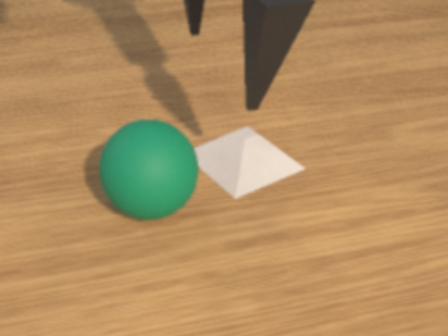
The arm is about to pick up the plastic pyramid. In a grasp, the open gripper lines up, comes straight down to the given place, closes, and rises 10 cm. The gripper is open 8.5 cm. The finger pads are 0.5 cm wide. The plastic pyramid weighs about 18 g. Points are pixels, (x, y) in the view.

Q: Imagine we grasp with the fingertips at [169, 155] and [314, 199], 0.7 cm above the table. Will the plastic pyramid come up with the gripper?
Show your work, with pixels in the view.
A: Way in: clear.
The fingers overlap it by 0.1 cm from their tips.
They meet a corner or a slope.
That's too steep for friction to hold.
Answer: No.
